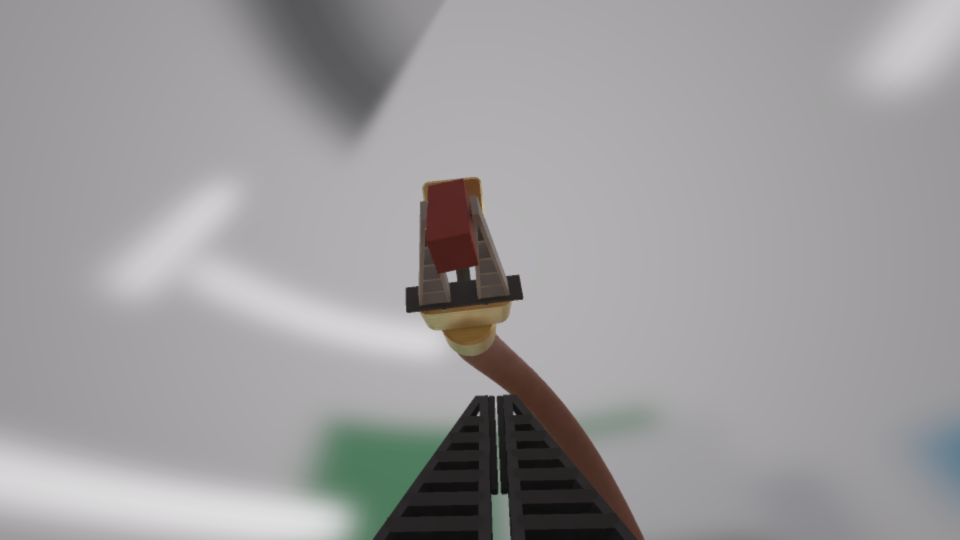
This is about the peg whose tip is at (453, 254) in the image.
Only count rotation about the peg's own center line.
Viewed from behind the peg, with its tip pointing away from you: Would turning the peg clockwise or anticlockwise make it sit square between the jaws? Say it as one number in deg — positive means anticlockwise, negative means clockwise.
+7.2
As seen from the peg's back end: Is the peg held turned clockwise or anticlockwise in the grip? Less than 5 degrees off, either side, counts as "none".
Clockwise
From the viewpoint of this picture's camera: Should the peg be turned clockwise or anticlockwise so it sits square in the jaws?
Clockwise
